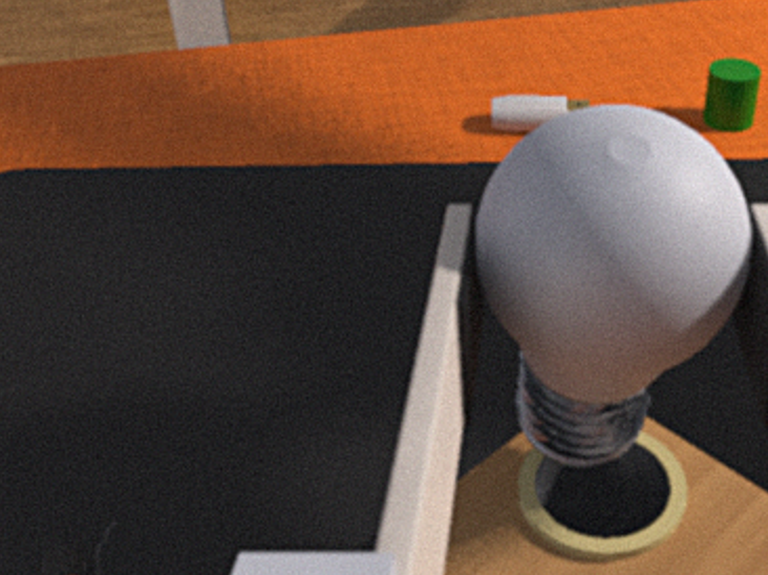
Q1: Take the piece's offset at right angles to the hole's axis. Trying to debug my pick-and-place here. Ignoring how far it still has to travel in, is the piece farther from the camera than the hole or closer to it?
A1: Farther

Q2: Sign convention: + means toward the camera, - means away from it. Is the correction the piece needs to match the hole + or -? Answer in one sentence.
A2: The correction is +.

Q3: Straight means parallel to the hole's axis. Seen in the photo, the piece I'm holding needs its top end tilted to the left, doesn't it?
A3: Yes

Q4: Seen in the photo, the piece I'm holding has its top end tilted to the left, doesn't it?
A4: No

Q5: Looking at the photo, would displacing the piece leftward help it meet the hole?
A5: No

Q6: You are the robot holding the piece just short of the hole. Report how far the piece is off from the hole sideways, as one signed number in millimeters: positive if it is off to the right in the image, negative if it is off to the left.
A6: -6 mm

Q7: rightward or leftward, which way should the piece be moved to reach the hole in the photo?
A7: rightward

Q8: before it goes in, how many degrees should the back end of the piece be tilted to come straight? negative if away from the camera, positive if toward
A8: -15°
